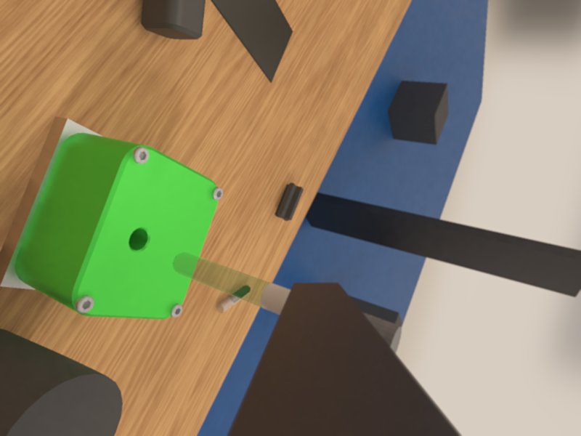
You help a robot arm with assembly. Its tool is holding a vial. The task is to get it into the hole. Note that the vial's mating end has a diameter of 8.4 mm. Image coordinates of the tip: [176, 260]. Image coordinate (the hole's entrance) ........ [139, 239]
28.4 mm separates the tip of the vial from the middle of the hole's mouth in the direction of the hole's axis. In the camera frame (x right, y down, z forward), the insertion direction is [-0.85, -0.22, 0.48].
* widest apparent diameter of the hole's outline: 23 px
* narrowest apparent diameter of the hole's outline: 18 px
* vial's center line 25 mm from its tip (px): [227, 280]
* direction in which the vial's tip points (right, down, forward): [-0.85, -0.22, 0.48]
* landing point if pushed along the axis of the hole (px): [126, 241]
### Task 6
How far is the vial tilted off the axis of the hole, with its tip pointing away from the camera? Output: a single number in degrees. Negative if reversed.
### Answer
0.0
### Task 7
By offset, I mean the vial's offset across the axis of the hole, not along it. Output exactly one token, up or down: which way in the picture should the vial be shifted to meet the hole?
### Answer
up
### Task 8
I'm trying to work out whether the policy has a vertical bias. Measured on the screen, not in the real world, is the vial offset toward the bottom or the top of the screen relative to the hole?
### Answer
Bottom
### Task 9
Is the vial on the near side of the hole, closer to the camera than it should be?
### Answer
Yes
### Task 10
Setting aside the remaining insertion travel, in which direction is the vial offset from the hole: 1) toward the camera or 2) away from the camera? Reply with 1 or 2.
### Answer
1
